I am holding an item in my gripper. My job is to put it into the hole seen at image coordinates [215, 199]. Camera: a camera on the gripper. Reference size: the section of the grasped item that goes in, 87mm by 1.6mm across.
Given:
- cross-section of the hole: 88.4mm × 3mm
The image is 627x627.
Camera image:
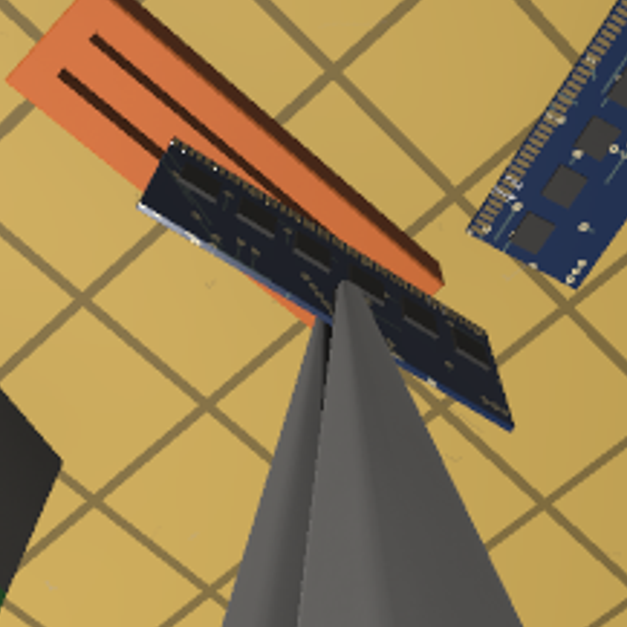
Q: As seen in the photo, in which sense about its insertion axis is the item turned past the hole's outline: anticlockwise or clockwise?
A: anticlockwise

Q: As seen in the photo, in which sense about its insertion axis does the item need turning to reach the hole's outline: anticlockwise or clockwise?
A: clockwise

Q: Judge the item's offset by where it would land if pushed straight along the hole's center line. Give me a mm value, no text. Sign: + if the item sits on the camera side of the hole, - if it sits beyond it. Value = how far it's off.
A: -5.7

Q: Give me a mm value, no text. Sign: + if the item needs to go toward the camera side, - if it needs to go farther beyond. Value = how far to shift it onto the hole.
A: 5.7
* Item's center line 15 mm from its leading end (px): (334, 274)
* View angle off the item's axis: 29 degrees
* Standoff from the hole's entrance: 0.1 mm
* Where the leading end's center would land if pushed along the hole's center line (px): (334, 238)
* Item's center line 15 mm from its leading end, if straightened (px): (334, 274)
